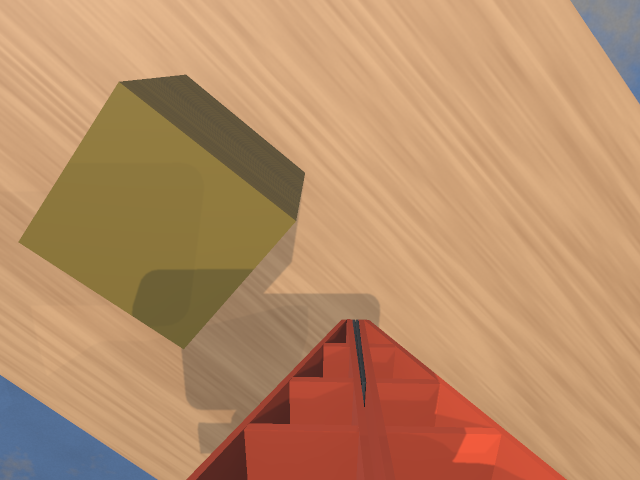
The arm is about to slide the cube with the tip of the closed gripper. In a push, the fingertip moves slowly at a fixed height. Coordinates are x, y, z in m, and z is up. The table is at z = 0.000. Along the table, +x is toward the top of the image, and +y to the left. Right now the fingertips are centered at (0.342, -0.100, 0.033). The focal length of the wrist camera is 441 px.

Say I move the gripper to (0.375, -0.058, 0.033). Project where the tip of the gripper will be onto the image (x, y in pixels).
(208, 235)

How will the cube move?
It slides along with almost no turn.
